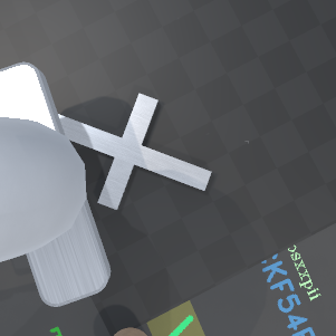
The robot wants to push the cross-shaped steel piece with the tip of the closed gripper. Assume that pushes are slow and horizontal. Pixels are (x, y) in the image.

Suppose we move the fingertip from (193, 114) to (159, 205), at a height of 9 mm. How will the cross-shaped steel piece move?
It slides, and turns clockwise by about 40° (seen from above).
